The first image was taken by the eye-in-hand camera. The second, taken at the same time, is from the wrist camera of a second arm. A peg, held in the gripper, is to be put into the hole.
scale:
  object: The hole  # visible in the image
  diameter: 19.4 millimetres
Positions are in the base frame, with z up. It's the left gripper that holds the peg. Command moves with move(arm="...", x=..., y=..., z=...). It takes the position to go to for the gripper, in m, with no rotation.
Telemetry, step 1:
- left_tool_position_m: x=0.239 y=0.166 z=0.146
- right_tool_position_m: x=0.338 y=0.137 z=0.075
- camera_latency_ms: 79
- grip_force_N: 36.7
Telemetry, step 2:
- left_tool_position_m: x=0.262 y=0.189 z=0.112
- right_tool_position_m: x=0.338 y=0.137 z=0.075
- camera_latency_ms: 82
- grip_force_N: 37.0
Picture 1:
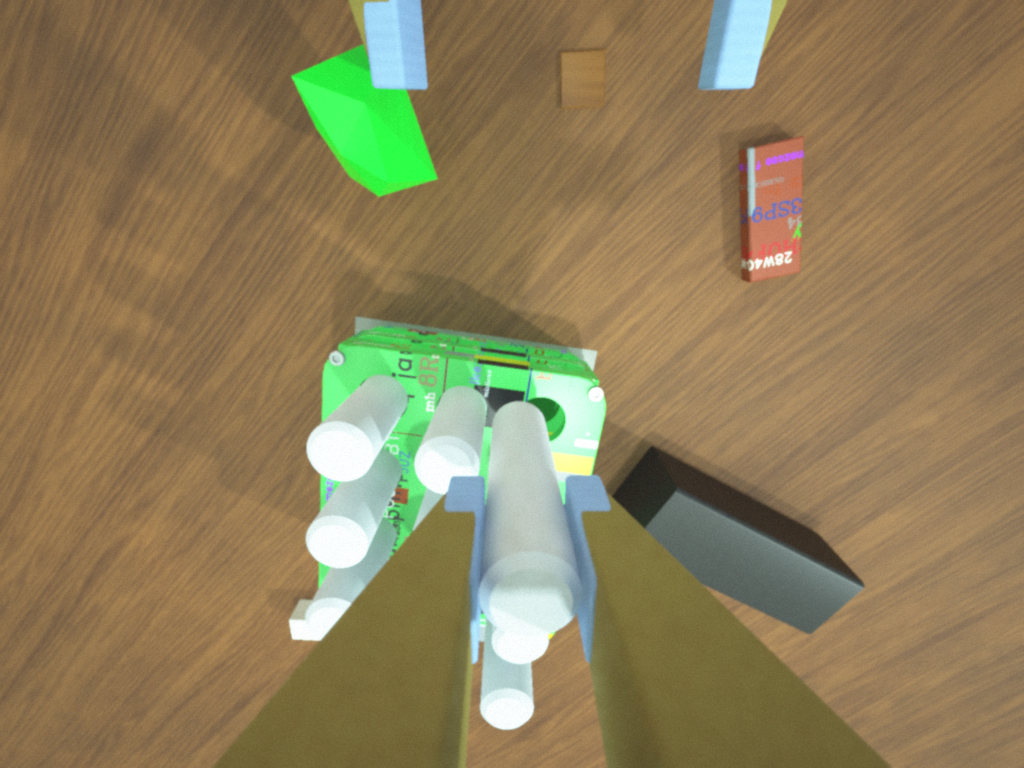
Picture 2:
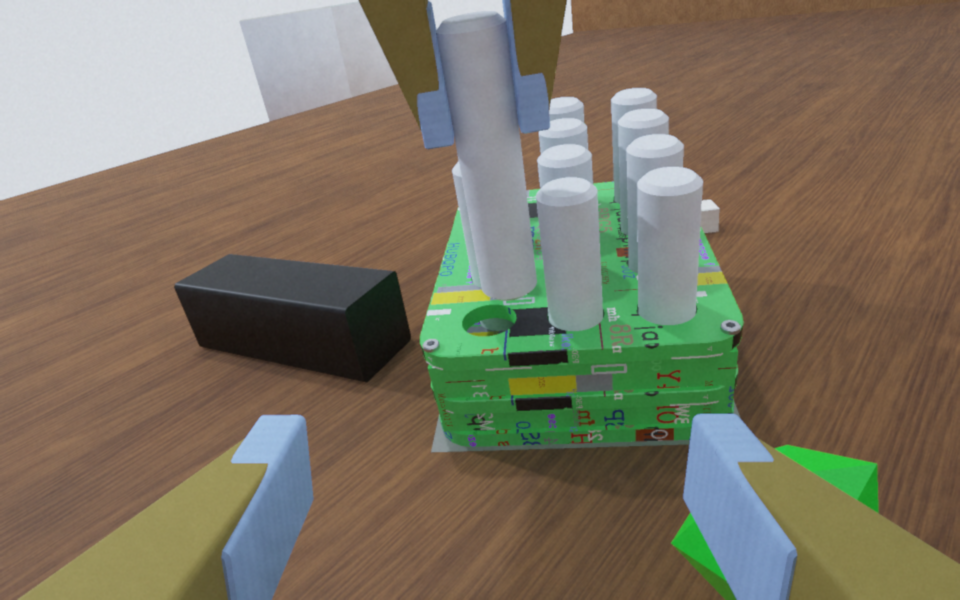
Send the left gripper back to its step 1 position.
move(arm="left", x=0.239, y=0.166, z=0.146)
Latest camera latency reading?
82 ms
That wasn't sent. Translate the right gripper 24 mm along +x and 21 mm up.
move(arm="right", x=0.362, y=0.137, z=0.096)
